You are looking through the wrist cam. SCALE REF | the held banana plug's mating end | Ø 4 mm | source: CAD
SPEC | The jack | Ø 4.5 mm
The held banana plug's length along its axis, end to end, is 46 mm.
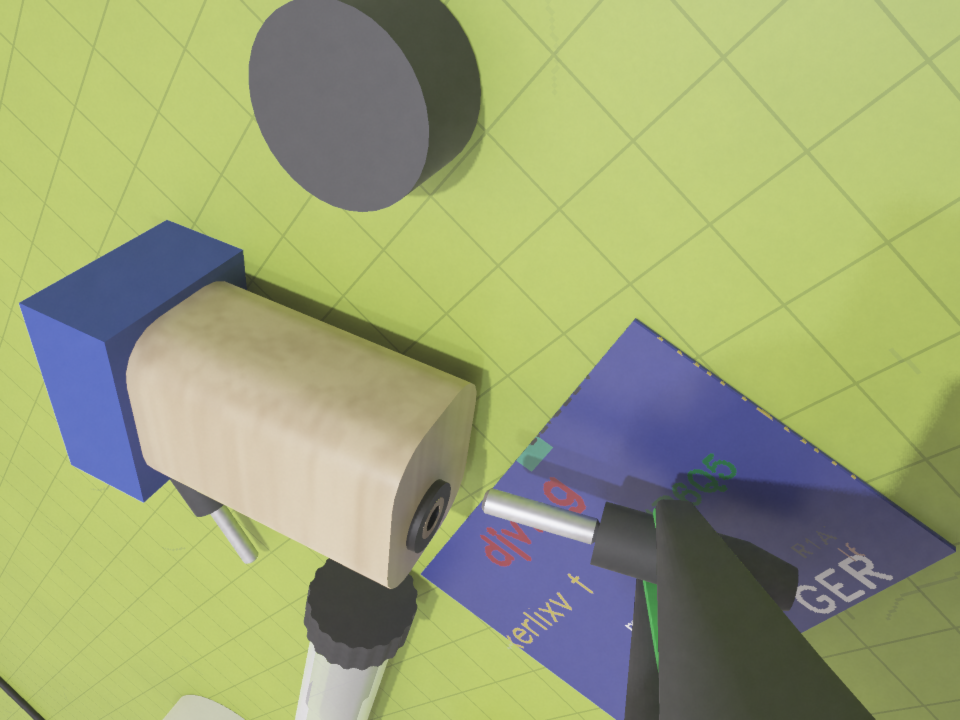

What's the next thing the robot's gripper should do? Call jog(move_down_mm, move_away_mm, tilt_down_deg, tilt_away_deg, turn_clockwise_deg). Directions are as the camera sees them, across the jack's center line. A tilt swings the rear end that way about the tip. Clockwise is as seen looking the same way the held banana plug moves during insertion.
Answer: jog(6.0, 4.8, 8, -1, 0)
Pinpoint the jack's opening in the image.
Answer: (433, 517)
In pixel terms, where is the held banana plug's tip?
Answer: (484, 499)
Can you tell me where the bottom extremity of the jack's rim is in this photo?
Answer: (427, 530)
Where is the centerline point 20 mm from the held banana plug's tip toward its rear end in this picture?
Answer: (611, 536)
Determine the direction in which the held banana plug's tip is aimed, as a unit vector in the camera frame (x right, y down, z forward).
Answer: [-0.95, -0.24, 0.21]
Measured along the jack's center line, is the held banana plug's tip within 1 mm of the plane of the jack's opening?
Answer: No
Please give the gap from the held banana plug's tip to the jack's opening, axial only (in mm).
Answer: 7 mm
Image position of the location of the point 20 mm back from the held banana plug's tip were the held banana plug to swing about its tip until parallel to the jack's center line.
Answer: (605, 554)
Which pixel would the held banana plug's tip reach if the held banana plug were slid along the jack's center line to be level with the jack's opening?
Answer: (442, 480)
